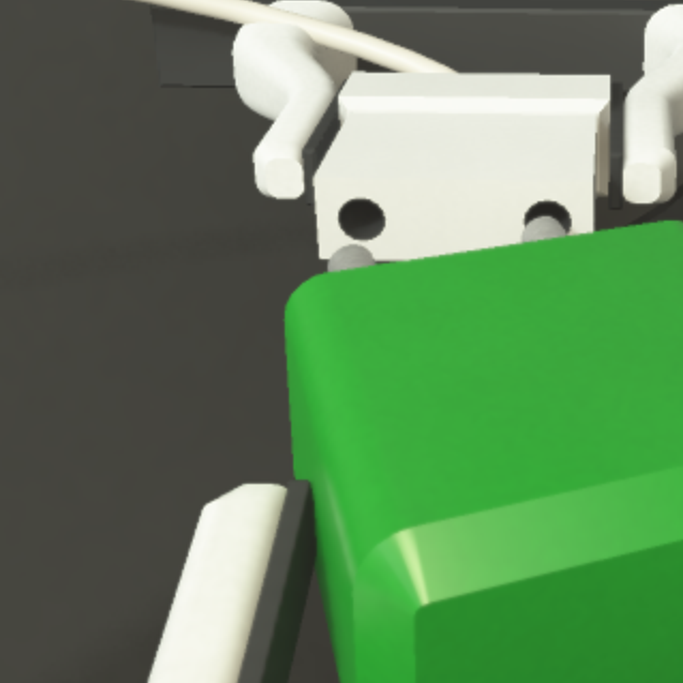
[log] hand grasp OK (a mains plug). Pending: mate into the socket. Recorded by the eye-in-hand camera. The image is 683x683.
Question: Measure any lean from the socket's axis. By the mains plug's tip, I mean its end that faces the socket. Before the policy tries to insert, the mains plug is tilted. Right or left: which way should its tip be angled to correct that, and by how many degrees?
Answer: Right, 21 degrees

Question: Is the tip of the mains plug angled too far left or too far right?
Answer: Too far left
